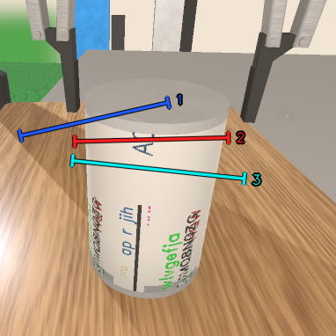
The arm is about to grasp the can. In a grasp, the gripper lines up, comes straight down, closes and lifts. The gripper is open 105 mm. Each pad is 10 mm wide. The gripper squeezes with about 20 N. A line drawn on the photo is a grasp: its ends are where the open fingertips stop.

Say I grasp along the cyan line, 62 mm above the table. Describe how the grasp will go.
It's held firmly, and lifts cleanly.
